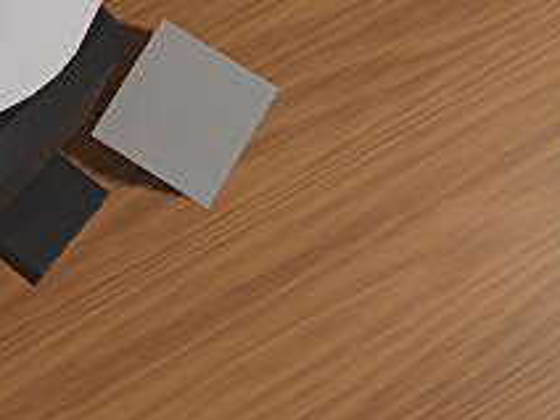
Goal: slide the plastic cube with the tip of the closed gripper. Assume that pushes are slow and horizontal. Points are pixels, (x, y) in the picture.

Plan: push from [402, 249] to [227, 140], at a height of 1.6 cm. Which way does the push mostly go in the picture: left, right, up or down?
left

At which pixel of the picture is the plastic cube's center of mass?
[186, 114]

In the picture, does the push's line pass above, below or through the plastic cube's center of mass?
Through it

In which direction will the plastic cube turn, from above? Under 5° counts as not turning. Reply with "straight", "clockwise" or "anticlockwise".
straight
